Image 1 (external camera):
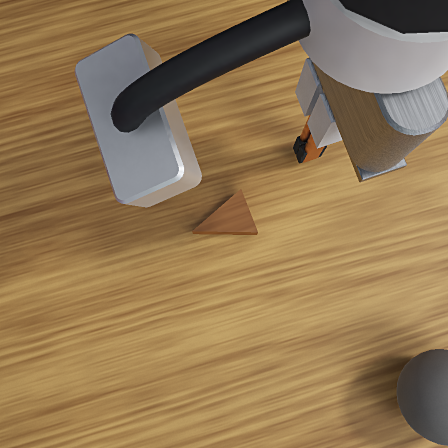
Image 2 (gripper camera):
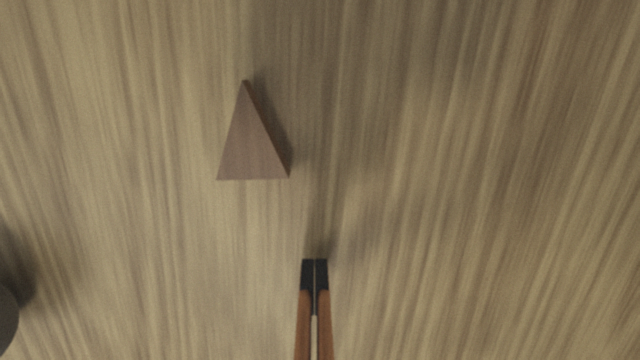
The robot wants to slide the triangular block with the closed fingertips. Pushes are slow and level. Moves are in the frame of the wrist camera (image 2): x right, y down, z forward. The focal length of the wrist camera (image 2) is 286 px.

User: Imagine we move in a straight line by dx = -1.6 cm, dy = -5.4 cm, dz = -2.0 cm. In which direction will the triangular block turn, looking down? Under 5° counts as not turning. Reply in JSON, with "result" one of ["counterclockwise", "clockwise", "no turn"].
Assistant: {"result": "counterclockwise"}

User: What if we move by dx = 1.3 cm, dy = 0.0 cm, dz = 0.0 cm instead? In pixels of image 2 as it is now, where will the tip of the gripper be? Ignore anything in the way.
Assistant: [339, 271]
